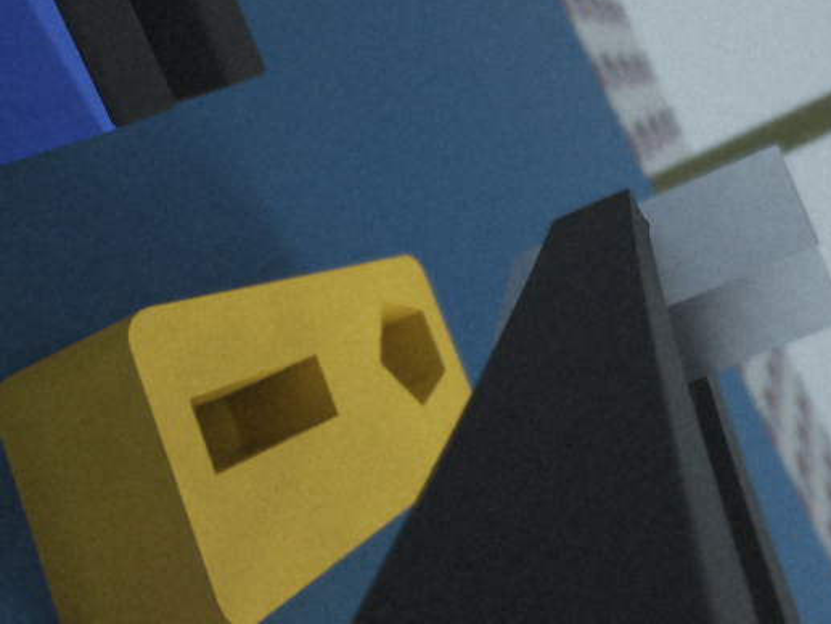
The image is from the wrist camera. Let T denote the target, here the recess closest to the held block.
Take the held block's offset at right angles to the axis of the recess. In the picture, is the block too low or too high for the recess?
It's too low in the picture.
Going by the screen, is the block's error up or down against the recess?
The error is down on the screen.
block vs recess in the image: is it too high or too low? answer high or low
low
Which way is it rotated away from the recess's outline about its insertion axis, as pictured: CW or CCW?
CCW
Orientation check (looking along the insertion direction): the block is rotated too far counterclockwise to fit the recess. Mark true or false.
True
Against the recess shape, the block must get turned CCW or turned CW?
CW
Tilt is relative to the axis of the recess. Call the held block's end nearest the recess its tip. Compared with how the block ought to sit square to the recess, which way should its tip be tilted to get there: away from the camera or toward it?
Away from the camera
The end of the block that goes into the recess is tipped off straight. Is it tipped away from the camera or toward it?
toward
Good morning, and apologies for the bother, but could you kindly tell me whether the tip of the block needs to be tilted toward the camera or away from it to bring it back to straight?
Away
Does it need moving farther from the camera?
Yes.
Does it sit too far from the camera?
No.
